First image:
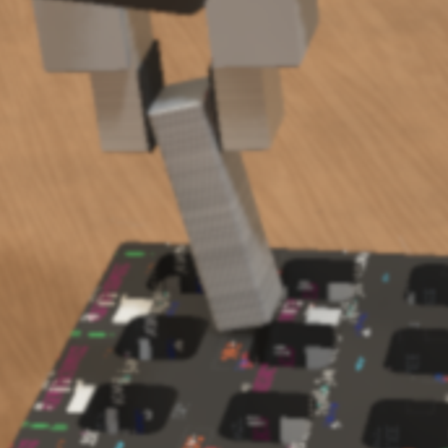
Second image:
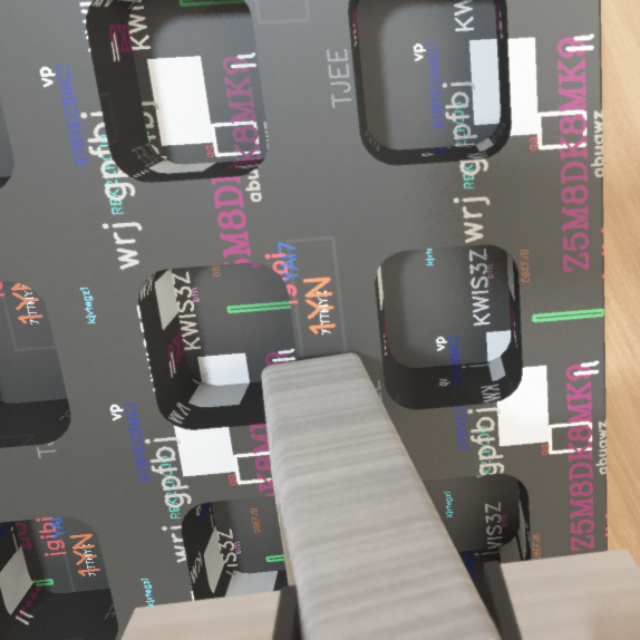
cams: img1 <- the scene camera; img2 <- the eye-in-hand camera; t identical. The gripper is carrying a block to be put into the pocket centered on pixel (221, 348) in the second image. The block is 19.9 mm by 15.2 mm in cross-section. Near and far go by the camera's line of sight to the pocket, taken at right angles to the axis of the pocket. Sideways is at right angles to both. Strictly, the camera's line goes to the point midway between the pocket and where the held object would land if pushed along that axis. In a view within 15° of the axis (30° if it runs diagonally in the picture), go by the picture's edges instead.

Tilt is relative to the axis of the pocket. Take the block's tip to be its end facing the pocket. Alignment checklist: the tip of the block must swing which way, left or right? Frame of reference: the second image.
right

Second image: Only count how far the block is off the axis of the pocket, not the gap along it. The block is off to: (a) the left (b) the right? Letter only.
b

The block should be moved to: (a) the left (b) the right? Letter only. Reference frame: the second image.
a

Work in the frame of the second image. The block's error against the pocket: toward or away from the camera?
Away

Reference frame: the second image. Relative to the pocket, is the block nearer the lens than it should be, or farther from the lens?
Farther

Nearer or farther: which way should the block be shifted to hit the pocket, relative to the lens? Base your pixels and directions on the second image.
Nearer

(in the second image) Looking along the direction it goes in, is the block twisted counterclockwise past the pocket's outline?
No.

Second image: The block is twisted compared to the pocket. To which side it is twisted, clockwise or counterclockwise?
Clockwise

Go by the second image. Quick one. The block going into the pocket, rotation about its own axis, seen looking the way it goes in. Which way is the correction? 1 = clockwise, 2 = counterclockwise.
2

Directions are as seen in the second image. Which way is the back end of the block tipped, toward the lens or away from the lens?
Toward the lens

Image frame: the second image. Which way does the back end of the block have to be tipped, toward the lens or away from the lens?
Away from the lens

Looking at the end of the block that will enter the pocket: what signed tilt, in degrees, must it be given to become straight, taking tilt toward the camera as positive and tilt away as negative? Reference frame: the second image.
8°
